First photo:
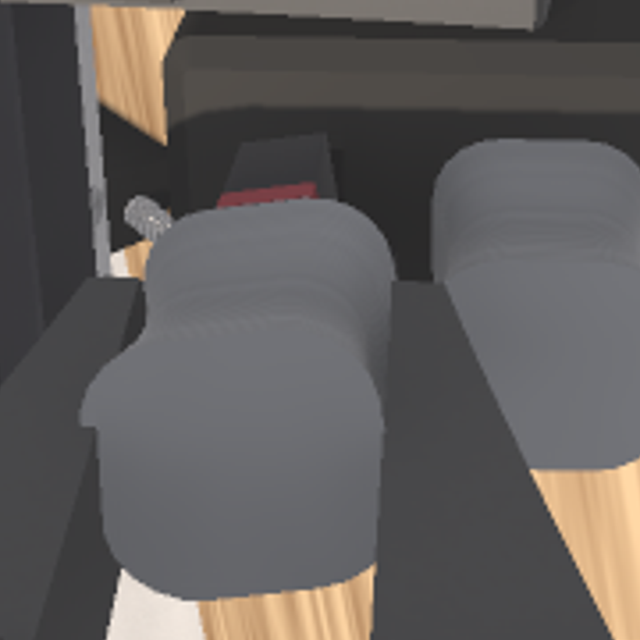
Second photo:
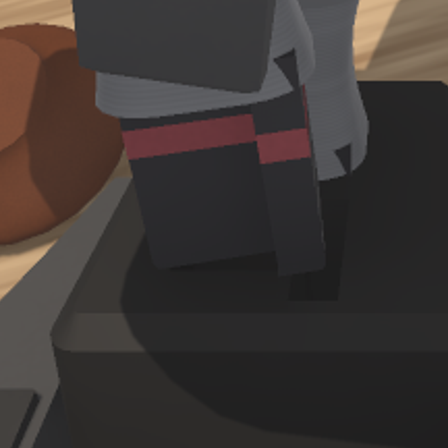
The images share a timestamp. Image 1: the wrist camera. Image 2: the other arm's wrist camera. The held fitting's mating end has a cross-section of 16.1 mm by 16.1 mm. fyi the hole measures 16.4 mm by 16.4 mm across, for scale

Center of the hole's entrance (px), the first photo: (301, 230)
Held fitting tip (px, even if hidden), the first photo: (299, 218)
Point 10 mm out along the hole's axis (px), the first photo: (288, 289)
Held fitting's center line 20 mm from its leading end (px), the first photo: (274, 326)
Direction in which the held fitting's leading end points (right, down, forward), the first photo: [0.01, -0.29, 0.96]
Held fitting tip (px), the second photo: (241, 235)
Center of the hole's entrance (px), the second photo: (261, 245)
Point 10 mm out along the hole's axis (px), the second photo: (255, 158)
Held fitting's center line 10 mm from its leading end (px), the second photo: (225, 146)
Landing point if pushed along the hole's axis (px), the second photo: (242, 245)
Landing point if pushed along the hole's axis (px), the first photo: (301, 211)

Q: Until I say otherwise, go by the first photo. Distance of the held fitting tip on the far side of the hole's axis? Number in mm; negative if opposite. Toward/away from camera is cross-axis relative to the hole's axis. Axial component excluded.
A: -1.9

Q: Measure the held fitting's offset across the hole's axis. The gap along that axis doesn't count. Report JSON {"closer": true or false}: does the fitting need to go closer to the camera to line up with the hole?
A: {"closer": false}

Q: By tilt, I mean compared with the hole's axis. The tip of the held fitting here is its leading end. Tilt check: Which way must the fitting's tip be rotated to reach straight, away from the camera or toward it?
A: The tip must be rotated 5° toward the camera.

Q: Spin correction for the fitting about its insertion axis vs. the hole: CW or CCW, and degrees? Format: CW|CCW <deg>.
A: CW 8

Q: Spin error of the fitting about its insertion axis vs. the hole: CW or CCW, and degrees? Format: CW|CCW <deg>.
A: CCW 8

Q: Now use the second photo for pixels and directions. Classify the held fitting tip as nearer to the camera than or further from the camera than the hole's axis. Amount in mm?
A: Further, 0.4 mm

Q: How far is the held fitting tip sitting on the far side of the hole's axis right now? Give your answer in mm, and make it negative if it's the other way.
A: 0.4

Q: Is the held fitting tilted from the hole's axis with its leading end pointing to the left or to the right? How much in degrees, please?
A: Right, 5°
